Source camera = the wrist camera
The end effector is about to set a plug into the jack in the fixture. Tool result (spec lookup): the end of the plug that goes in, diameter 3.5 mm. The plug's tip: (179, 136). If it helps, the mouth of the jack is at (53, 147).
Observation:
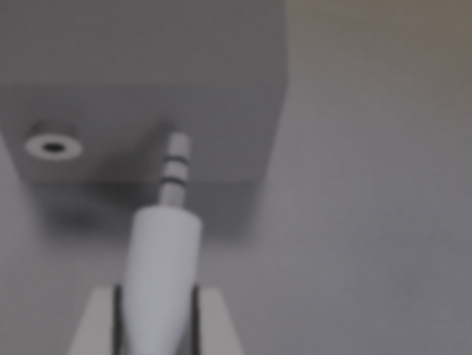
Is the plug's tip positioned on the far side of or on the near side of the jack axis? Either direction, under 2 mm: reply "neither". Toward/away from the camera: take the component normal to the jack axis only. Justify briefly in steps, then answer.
Tip at (179, 136), jack at (53, 147)
Gap along the axis ≈ 1.6 mm
Pushed straight in, it lands at (179, 126)
Its miss has a component of 24.3 px to the near side
Scale that way ≈ 2.9 px/mm
Offset = 24.3 / 2.9 = 8.4 mm
=> near side

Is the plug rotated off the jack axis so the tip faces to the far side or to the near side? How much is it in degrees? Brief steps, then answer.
If it were straight, the plug would be seen about 64° from end-on
It's seen about 61° from end-on
Its back end leans 64 - 61 = 3° to the near side, so its tip points to the far side
=> 3° to the far side

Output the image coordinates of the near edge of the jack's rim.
(53, 142)

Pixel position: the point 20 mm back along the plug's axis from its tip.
(162, 259)

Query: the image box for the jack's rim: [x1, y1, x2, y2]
[41, 142, 66, 152]

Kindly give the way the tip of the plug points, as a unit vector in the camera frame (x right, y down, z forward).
[0.13, -0.94, 0.31]

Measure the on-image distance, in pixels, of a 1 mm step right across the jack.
6.4
